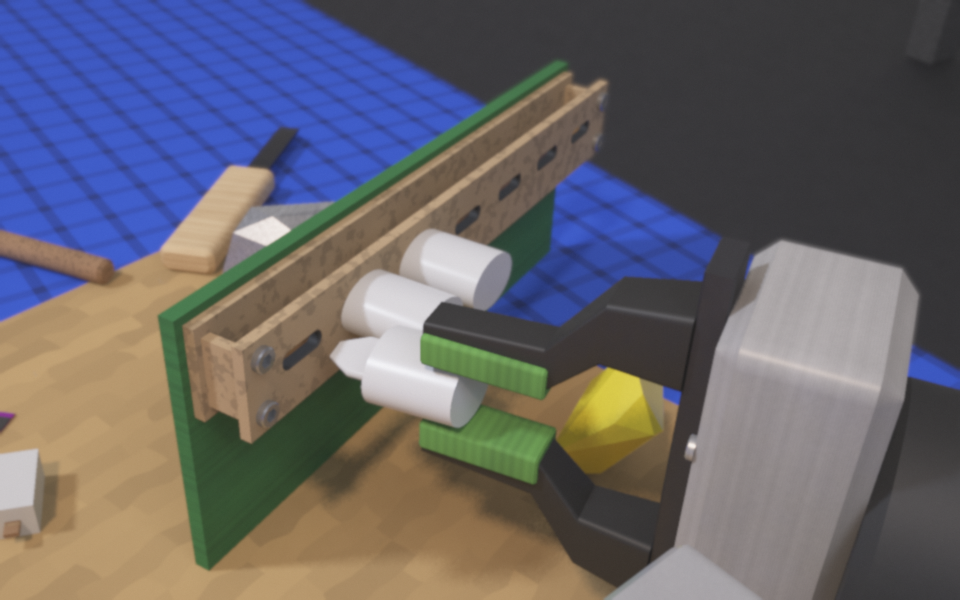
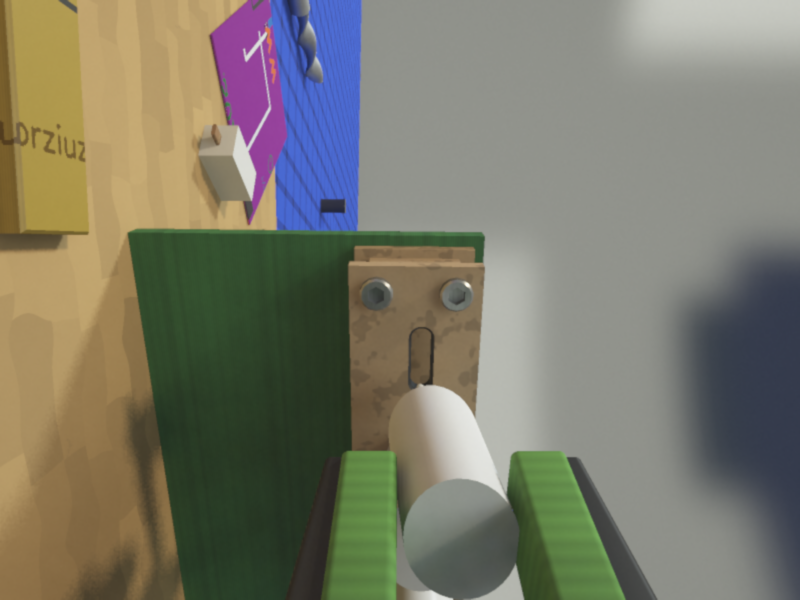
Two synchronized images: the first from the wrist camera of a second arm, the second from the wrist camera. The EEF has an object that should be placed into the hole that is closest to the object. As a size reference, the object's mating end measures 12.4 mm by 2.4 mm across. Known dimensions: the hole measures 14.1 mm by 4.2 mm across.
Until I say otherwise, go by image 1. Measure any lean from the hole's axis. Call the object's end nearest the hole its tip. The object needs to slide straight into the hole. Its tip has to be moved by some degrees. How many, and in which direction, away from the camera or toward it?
3 degrees, toward the camera.
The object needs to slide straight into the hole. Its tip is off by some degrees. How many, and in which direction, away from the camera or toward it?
3 degrees, away from the camera.
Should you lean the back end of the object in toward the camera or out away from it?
away
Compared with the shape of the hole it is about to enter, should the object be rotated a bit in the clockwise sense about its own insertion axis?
Yes
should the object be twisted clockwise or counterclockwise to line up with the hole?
clockwise
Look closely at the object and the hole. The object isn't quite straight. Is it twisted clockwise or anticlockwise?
anticlockwise
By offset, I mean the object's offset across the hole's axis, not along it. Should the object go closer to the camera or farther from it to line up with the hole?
Closer
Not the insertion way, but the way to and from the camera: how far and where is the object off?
3.1 mm too far from the camera
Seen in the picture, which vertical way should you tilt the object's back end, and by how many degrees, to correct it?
Down, 6°
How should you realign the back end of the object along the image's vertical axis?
Tilt it down
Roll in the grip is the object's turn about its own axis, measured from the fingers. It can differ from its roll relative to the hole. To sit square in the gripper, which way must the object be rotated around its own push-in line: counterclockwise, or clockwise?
It must be rotated clockwise, by 14 degrees.
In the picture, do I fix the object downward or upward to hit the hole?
Fix it downward in the picture.
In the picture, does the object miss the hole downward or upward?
It misses upward in the picture.
